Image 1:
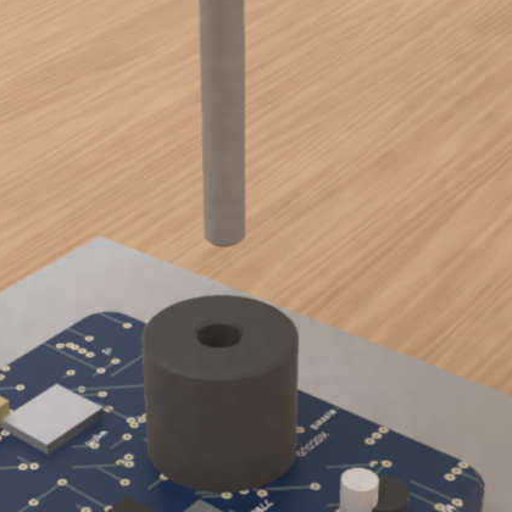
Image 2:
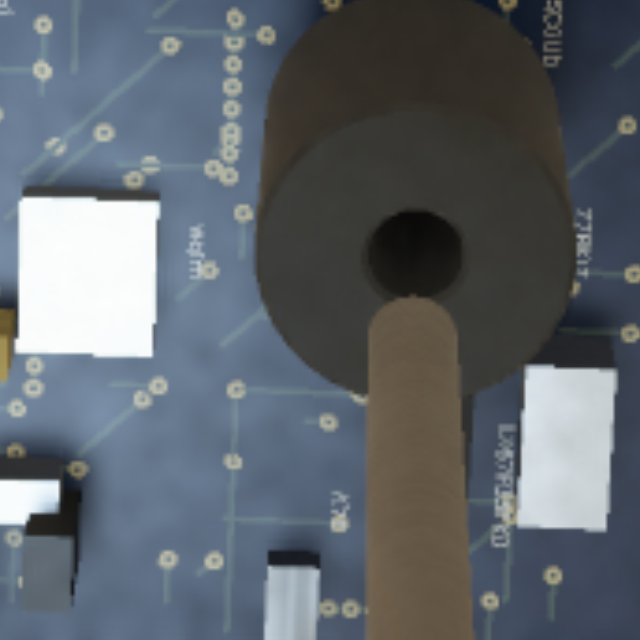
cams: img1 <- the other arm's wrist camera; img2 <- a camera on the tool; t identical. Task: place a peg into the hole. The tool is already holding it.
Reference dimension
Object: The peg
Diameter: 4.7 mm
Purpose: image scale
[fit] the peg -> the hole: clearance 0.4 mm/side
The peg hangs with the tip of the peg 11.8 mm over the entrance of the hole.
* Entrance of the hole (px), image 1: (219, 333)
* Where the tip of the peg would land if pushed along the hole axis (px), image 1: (225, 325)
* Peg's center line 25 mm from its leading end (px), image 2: (419, 621)

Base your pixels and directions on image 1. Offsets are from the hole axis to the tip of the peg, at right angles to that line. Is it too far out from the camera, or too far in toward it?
Too far out from the camera, 1.7 mm.

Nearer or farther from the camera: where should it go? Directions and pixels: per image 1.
nearer
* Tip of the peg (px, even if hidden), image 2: (412, 333)
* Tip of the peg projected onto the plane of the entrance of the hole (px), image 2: (409, 227)
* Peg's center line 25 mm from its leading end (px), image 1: (222, 29)
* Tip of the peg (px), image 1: (224, 239)
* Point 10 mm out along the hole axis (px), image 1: (218, 259)
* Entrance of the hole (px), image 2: (415, 257)
